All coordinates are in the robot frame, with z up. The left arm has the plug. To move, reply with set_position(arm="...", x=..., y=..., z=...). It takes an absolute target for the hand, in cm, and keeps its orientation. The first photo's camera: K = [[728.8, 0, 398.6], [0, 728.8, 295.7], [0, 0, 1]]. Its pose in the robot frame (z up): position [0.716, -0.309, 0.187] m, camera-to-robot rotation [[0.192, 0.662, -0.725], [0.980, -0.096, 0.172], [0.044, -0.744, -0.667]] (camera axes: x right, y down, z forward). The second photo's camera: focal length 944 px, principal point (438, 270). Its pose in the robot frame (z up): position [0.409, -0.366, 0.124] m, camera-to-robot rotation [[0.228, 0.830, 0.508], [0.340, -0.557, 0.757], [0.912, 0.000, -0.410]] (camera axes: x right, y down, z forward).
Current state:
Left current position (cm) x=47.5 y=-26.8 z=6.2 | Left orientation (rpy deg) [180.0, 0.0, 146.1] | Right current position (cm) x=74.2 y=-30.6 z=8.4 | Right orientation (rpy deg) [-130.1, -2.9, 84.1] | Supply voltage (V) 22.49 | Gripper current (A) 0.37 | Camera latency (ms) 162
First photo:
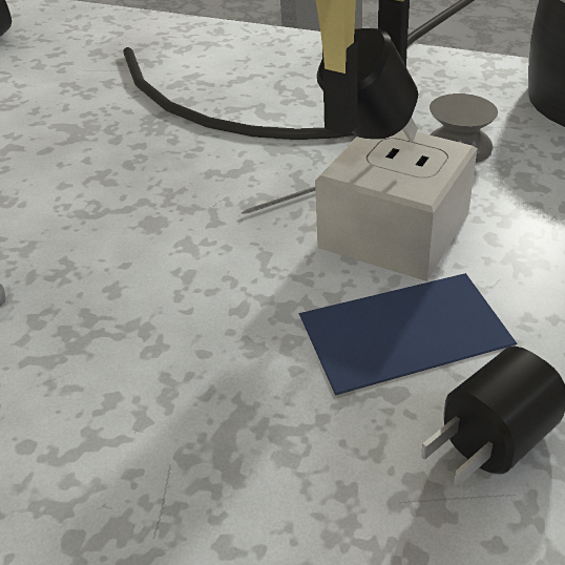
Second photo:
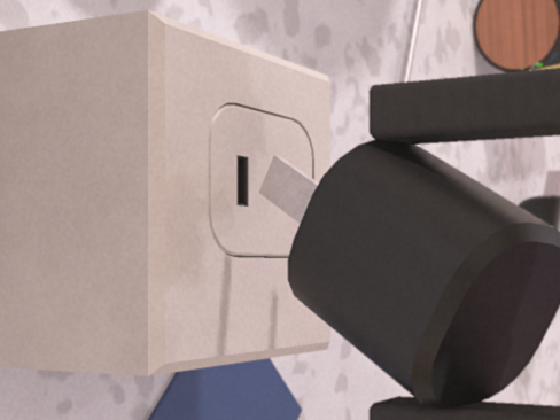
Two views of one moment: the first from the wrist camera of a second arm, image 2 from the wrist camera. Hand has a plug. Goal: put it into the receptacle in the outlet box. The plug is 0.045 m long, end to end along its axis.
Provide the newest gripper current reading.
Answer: 0.37 A
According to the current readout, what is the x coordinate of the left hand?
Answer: 47.5
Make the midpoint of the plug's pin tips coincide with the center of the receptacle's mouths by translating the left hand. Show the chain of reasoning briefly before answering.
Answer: Now at x=47.5 y=-26.8 z=6.2
Move by x=0.2 y=0.3 z=-0.9
x: 47.5 + 0.2 = 47.7
y: -26.8 + 0.3 = -26.5
z: 6.2 - 0.9 = 5.3
So: set_position(arm="left", x=47.7, y=-26.5, z=5.3)
